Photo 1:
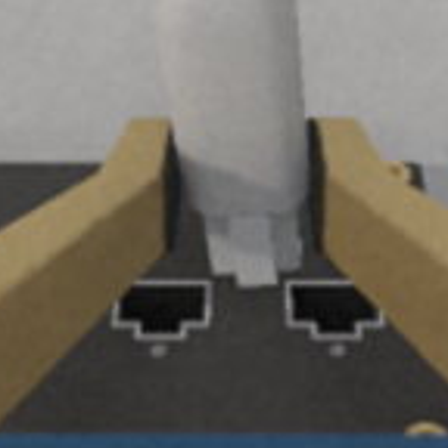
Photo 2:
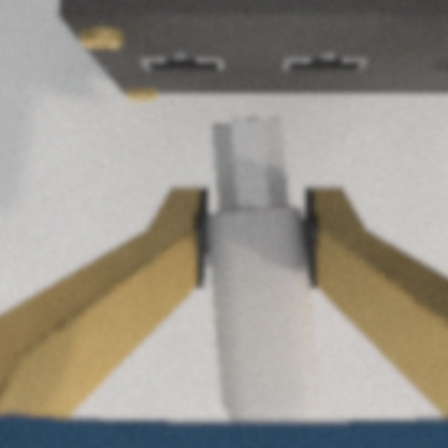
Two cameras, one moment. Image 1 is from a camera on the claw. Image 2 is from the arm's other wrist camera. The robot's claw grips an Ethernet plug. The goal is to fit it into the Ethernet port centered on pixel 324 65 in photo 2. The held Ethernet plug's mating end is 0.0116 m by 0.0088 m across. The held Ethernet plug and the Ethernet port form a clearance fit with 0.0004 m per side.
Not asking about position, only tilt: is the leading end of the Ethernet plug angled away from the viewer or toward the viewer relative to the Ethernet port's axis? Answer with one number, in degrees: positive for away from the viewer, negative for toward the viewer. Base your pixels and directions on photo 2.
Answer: +7

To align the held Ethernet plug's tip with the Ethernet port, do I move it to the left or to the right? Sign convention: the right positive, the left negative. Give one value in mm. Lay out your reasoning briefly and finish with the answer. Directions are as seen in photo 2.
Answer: Leading end at (246, 125), Ethernet port at (324, 65)
Gap along the axis ≈ 10.6 mm
Pushed straight in, it lands at (246, 64)
Its miss has a component of 77.5 px to the left
Scale that way ≈ 5.87 px/mm
Offset = 77.5 / 5.87 = 13.2 mm
=> +13.2

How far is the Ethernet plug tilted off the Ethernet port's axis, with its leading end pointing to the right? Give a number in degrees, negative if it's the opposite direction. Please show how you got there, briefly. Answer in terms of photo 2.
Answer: Leading end at (246, 125)
30 mm back along its center line: (262, 302)
If it were straight, that would be at (246, 303)
The difference has a component of 16.3 px to the right
At about 6.08 px/mm, that's 16.3 / 6.08 = 2.7 mm
Its tail end leans asin(2.7 / 30) = 5° that way, so its leading end points to the left
=> -5
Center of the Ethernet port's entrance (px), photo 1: (162, 303)
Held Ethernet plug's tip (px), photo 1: (257, 252)
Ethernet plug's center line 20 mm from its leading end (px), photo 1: (244, 155)
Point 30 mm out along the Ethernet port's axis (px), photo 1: (152, 142)
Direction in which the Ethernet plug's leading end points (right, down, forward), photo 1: [0.09, 0.71, 0.70]
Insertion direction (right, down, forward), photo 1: [0.00, 0.79, 0.61]
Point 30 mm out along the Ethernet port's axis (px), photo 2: (325, 240)
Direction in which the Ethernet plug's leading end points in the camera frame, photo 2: [-0.09, -0.97, 0.24]
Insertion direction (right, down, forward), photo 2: [0.00, -0.99, 0.11]
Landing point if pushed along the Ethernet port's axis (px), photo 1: (256, 305)

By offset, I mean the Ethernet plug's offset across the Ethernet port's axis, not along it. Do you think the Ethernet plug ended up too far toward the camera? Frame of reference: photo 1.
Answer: Yes
